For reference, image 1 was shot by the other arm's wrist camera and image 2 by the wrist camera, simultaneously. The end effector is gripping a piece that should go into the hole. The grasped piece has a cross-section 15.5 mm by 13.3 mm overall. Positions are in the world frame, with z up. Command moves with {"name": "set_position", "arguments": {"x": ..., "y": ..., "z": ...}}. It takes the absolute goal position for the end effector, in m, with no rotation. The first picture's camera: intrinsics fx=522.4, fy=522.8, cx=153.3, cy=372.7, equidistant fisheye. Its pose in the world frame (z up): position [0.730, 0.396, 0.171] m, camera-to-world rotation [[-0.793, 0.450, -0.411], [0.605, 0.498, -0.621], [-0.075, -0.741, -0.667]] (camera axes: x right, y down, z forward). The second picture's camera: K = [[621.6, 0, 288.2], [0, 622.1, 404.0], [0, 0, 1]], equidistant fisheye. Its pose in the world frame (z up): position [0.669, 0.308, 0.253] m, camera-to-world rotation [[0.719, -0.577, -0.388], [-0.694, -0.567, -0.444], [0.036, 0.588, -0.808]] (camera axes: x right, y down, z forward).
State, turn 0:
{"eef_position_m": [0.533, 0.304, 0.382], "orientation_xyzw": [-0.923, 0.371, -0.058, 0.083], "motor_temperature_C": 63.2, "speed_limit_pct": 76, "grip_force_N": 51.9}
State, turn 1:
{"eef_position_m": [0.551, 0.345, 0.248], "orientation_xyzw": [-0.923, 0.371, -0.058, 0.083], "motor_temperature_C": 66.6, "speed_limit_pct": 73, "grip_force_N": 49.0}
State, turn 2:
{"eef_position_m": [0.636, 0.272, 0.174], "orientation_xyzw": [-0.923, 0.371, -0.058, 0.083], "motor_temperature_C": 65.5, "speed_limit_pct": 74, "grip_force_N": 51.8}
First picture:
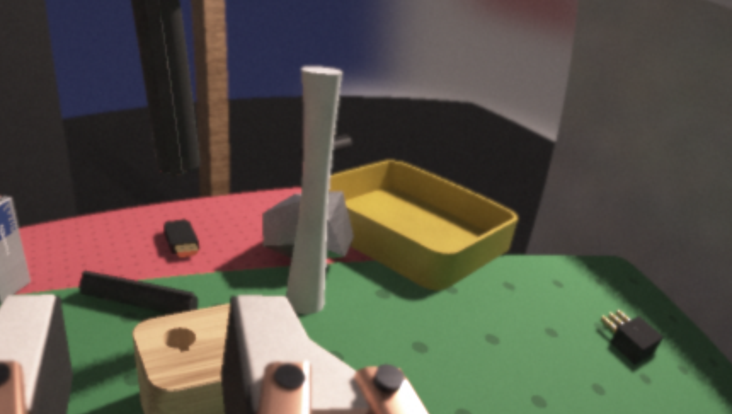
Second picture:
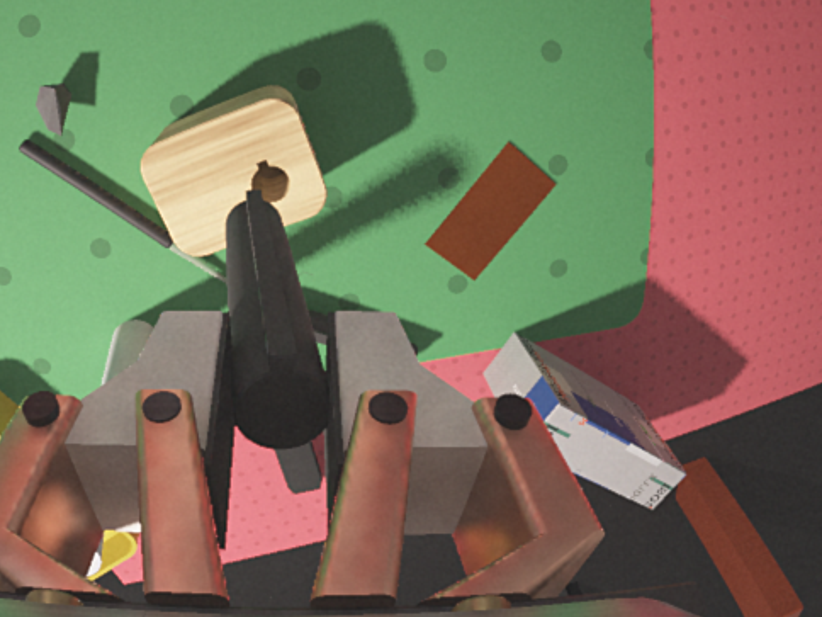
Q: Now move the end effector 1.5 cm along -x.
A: {"name": "set_position", "arguments": {"x": 0.621, "y": 0.272, "z": 0.174}}
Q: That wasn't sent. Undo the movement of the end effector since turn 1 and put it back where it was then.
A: {"name": "set_position", "arguments": {"x": 0.551, "y": 0.345, "z": 0.248}}
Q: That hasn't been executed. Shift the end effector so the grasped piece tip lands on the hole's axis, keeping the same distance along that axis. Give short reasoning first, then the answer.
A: Now at [0.636, 0.272, 0.174]
Move by [-0.005, -0.012, 0.000]
x: 0.636 - 0.005 = 0.631
y: 0.272 - 0.012 = 0.260
z: 0.174 + 0.000 = 0.174
=> {"name": "set_position", "arguments": {"x": 0.631, "y": 0.260, "z": 0.174}}
